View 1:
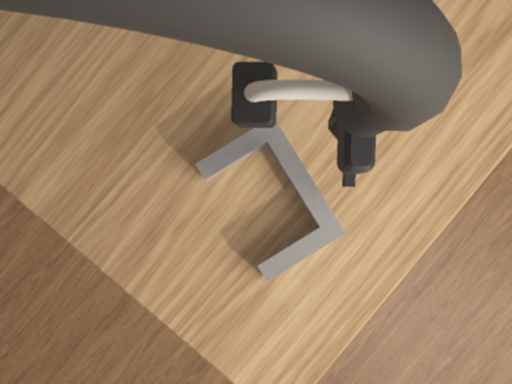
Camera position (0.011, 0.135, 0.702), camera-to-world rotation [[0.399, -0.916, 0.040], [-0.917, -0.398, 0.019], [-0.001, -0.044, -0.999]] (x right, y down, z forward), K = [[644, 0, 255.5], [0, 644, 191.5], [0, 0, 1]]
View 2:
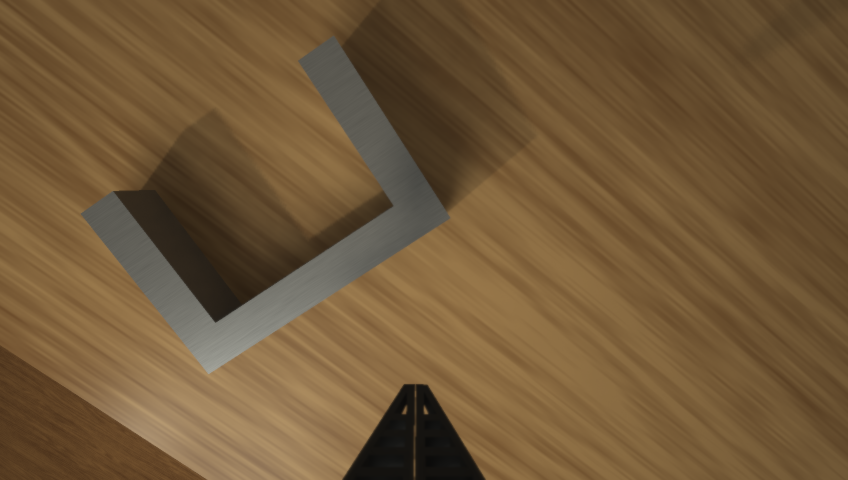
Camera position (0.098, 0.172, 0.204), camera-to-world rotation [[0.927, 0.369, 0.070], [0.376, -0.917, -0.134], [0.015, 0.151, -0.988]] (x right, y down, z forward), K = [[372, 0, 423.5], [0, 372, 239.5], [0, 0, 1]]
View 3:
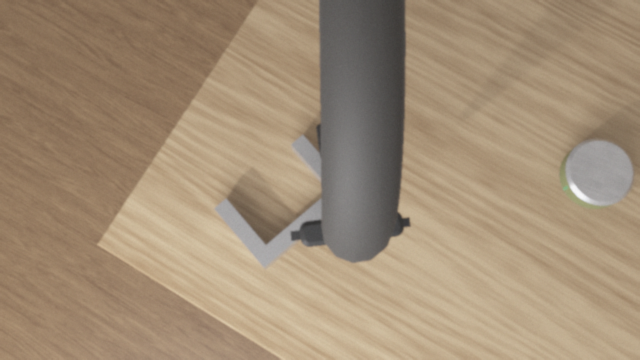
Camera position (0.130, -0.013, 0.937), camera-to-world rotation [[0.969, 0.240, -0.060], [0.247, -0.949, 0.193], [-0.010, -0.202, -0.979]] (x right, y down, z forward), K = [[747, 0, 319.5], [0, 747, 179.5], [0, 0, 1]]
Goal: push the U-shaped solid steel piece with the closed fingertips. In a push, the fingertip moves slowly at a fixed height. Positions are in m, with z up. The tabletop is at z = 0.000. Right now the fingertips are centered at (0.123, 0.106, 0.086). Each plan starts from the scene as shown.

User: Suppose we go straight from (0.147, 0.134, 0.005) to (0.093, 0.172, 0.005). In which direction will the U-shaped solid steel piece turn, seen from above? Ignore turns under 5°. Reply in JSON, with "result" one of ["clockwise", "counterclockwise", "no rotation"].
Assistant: {"result": "counterclockwise"}

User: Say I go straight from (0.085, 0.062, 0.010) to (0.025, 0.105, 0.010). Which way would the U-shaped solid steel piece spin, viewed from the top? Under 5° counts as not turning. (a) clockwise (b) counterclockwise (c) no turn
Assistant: a

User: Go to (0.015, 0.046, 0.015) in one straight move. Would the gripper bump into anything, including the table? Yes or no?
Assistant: Yes

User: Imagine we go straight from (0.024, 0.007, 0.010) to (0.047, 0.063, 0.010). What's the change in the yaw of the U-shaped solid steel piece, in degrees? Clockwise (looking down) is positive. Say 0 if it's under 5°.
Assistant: 0

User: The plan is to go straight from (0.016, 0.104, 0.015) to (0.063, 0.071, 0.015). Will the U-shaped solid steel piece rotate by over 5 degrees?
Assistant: Yes.

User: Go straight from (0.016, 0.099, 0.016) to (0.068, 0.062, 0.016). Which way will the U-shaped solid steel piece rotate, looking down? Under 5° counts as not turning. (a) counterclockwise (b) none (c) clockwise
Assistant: a

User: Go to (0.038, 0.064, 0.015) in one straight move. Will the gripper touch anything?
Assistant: Yes

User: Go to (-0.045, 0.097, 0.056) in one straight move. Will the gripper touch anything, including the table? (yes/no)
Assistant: no

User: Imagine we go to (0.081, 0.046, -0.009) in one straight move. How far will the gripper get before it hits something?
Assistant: About 0.109 m

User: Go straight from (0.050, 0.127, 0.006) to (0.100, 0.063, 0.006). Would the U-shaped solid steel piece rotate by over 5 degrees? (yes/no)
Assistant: yes

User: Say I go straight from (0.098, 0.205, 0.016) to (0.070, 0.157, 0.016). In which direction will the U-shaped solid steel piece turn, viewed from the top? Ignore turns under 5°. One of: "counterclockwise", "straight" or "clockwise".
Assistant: straight
